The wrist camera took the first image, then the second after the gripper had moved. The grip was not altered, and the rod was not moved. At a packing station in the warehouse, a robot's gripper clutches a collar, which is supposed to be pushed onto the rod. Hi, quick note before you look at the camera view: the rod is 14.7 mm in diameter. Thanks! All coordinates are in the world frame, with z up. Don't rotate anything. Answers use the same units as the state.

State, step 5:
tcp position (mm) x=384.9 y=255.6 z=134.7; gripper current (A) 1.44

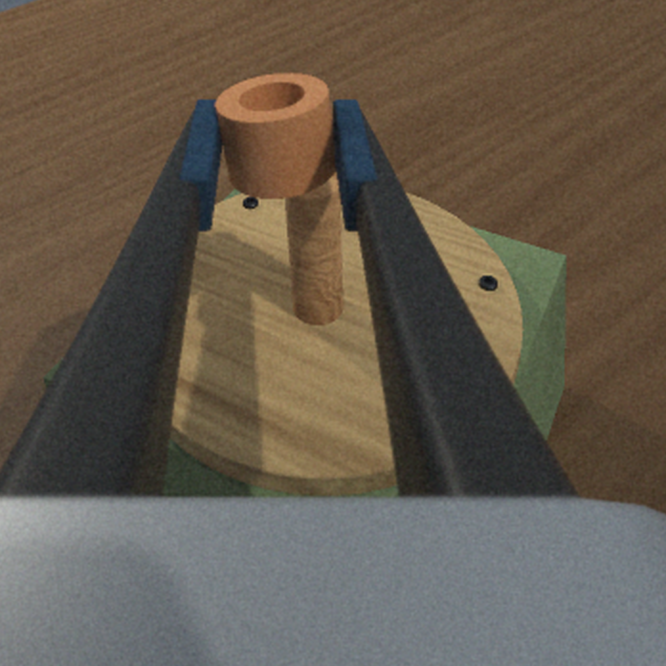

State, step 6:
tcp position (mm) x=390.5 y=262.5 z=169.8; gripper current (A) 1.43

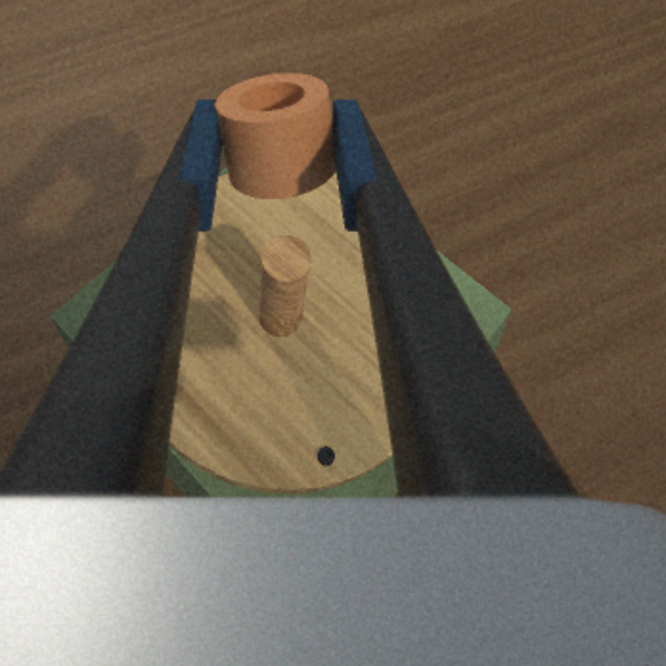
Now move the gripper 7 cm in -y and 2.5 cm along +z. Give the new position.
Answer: x=390.5 y=192.5 z=194.8
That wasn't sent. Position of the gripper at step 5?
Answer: x=384.9 y=255.6 z=134.7
